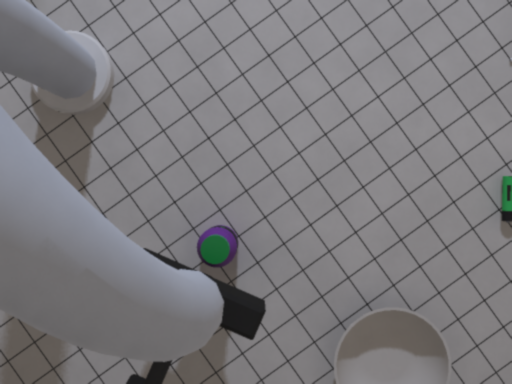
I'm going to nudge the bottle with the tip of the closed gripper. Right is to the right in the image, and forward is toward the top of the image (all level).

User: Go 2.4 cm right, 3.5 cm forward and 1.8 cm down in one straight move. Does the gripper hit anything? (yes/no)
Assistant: yes
